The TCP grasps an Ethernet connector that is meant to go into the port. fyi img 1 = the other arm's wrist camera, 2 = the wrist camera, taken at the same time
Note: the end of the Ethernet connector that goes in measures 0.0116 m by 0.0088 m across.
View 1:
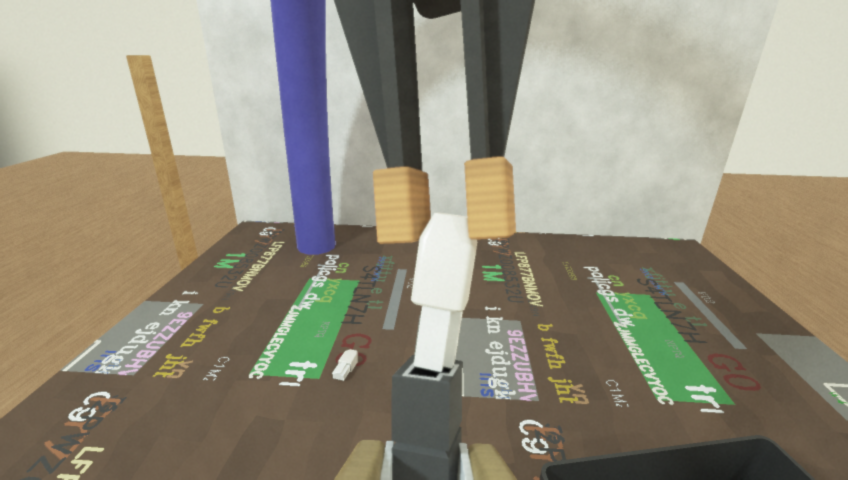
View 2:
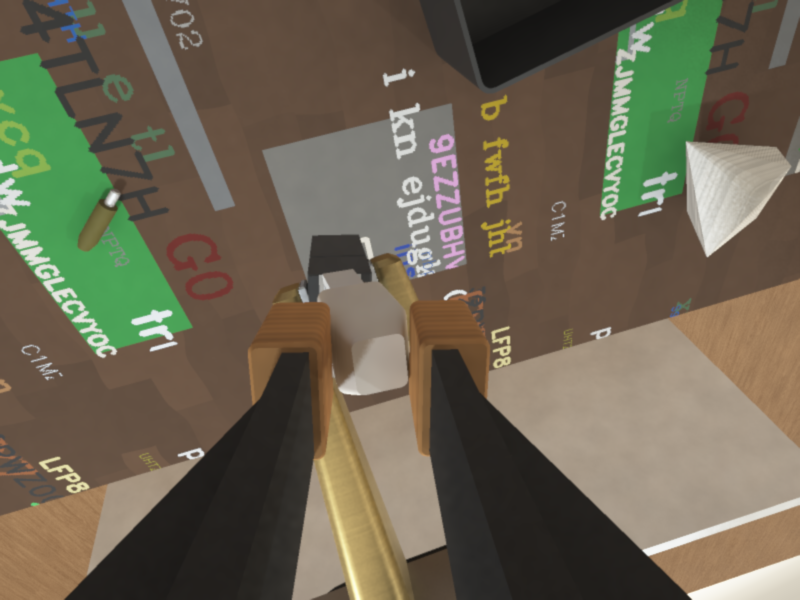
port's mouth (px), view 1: (429, 367)
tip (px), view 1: (431, 360)
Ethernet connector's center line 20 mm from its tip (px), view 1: (443, 282)
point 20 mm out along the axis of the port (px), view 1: (430, 285)
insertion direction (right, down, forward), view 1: [-0.01, 1.00, 0.08]
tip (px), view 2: (340, 297)
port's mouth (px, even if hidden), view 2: (340, 305)
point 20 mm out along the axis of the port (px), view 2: (344, 339)
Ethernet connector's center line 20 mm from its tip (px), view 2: (359, 328)
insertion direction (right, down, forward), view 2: [-0.14, -0.30, 0.94]
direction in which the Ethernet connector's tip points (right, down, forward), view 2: [-0.27, -0.29, 0.92]
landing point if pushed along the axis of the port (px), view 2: (340, 295)
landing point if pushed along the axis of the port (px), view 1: (431, 363)
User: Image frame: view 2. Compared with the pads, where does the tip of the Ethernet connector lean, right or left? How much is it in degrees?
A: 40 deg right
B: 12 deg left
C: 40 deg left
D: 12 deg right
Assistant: B
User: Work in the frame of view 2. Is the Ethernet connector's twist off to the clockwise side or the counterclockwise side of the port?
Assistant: counterclockwise
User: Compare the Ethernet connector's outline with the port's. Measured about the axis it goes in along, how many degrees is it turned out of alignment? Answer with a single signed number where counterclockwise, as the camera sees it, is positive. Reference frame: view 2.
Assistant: +6 degrees
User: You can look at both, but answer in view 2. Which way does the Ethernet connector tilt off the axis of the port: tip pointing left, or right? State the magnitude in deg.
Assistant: 8 deg left
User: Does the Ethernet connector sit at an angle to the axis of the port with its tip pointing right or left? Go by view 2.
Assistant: left
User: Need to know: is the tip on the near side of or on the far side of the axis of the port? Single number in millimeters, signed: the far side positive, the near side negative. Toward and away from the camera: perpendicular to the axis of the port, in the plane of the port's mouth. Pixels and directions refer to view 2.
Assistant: -2.2
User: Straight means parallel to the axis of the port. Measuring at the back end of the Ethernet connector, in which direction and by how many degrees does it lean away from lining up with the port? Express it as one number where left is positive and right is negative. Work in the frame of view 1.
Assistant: -8°
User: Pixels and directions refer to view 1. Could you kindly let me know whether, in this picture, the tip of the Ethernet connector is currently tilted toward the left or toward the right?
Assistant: The tip is tilted toward the left.
